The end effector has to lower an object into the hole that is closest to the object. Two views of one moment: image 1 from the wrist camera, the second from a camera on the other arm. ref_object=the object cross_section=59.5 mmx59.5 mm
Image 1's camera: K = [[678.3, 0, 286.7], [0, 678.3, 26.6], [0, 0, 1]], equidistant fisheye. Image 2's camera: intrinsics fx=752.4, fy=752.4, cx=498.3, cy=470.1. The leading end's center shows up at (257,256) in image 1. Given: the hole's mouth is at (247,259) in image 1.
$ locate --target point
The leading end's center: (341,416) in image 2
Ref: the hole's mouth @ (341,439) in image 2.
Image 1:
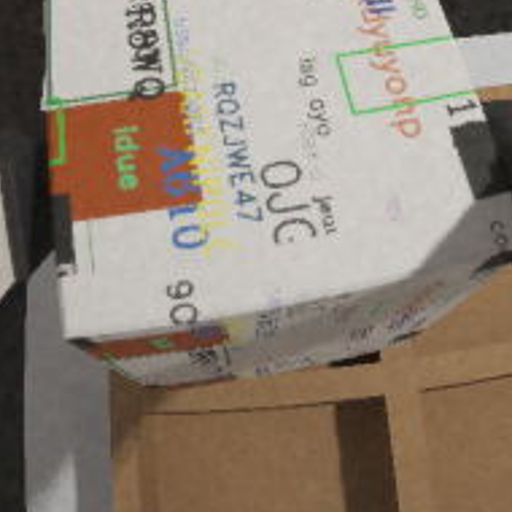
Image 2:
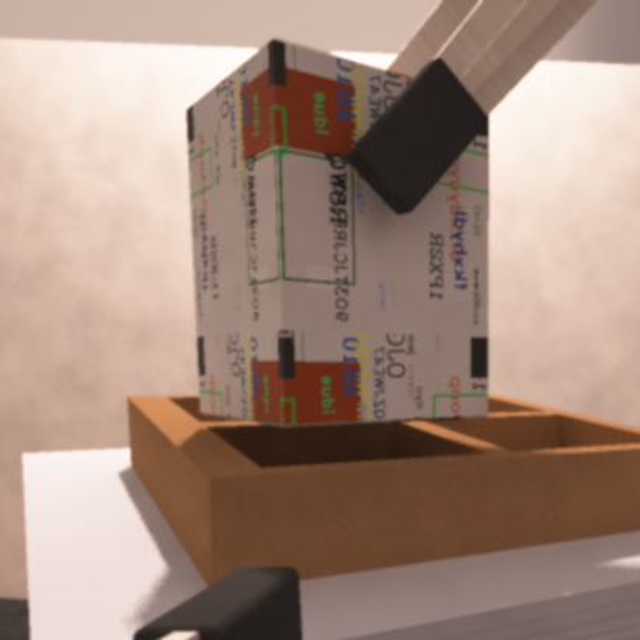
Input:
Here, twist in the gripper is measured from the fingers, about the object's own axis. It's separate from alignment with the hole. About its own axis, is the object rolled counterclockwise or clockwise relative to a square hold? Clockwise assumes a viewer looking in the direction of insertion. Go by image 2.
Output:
Counterclockwise
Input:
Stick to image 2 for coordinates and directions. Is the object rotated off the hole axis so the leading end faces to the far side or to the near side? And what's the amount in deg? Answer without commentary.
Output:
5° to the near side
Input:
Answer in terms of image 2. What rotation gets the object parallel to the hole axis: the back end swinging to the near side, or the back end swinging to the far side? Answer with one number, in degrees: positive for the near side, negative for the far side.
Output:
5
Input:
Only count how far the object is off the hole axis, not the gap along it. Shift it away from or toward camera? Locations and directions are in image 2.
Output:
Toward
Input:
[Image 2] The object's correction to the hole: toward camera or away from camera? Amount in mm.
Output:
Toward camera, 3 mm.
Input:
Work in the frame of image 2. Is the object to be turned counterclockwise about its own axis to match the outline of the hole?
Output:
No
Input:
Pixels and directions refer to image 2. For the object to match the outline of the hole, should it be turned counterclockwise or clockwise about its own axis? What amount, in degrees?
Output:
7° clockwise
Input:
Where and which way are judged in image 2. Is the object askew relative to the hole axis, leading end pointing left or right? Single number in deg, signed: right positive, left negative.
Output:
2
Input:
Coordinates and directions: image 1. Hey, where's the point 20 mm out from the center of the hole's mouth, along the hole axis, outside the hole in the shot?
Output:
(239,236)
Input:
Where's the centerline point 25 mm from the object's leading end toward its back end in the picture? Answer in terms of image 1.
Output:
(258,224)
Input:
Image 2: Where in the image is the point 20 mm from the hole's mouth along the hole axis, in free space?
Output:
(341,368)
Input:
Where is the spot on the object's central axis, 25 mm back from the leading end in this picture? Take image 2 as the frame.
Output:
(339,326)
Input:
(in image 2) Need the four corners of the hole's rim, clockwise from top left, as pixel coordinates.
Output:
(205,426), (395,419), (488,453), (261,468)
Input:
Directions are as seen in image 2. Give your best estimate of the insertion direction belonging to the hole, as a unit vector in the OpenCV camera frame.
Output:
[-0.05, 0.98, 0.21]
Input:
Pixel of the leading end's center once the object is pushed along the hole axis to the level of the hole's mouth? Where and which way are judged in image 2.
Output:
(341,437)
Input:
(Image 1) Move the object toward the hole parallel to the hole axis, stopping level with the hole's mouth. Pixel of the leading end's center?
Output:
(259,262)
